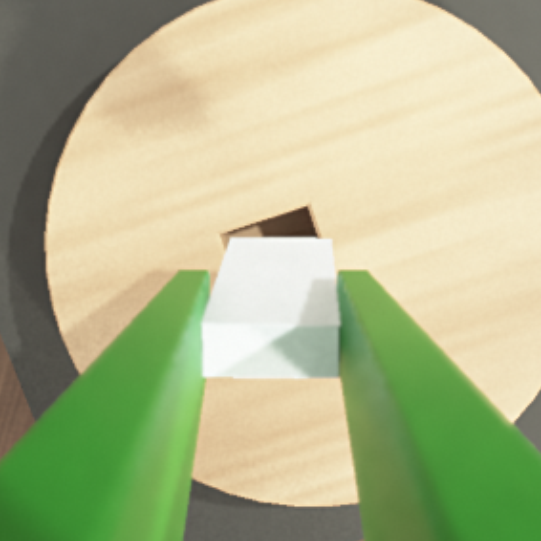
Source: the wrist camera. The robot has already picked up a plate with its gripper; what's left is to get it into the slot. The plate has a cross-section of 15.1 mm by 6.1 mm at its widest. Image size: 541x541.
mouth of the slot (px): (270, 240)
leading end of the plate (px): (281, 257)
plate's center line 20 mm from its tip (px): (276, 299)
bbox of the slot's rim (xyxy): [219, 206, 320, 273]
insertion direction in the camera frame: [0.00, -0.15, 0.99]
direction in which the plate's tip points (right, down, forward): [0.04, -0.15, 0.99]
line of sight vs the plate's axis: 16°
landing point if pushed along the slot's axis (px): (279, 222)
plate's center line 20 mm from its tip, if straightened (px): (282, 299)
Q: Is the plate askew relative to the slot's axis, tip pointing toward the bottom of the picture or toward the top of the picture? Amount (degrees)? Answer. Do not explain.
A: 0°
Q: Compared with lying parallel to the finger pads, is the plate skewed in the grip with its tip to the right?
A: yes
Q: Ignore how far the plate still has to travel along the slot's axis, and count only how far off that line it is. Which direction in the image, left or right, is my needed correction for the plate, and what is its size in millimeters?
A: Left, 1.7 mm
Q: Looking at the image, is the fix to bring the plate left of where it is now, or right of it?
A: The fix is to bring it left.
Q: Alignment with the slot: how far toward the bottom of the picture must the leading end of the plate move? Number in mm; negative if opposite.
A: 3.2
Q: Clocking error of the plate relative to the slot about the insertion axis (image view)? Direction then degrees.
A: CW 18 deg
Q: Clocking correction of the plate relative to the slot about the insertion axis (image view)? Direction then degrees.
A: CCW 18 deg
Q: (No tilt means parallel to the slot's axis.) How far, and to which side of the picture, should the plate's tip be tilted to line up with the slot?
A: 2° to the left
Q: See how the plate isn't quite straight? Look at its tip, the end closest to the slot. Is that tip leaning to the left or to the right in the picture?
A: Right
